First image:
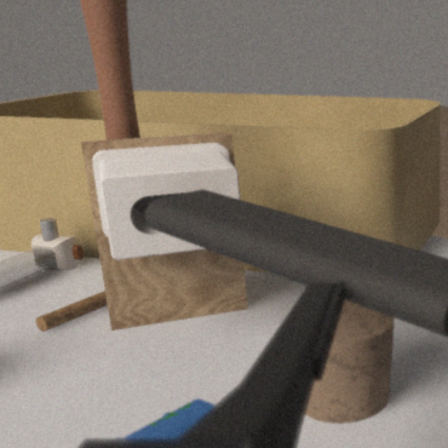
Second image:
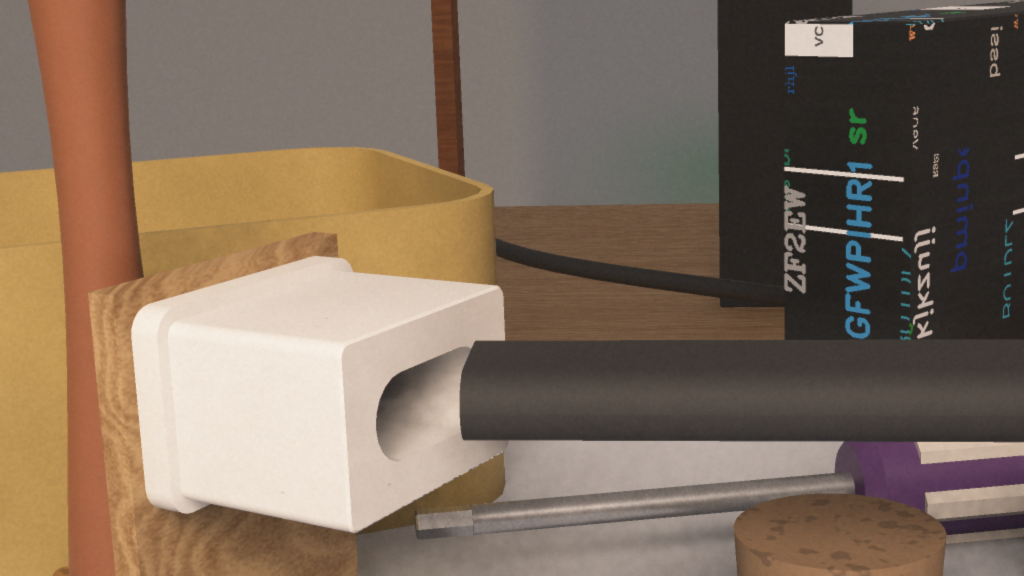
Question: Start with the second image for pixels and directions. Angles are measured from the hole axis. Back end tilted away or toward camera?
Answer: away
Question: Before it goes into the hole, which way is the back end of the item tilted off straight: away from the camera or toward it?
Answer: The back end is tilted 25.5° away from the camera.
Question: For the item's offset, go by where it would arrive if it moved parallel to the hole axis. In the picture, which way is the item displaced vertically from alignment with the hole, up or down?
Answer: Up
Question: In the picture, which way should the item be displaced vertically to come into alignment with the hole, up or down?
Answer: Down
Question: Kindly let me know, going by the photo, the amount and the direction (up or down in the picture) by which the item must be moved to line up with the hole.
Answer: Down, 2.6 mm
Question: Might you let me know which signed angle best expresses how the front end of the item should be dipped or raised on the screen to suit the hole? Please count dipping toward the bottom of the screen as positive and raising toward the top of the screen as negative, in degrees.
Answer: -7.8°
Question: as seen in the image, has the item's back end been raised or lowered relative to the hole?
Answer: it's been raised.
